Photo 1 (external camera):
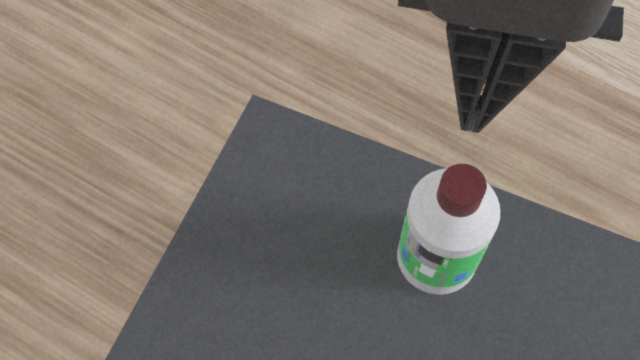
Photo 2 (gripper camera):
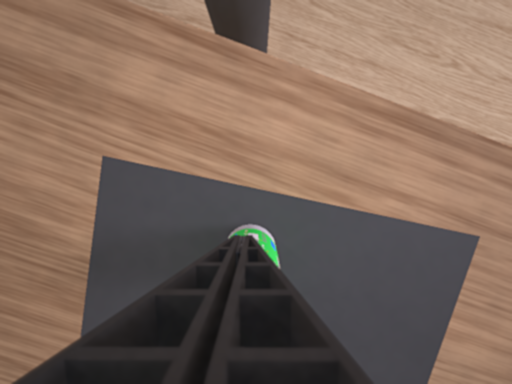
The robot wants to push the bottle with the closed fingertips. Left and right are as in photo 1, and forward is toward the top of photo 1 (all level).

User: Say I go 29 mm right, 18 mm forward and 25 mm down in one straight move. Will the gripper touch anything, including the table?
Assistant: No
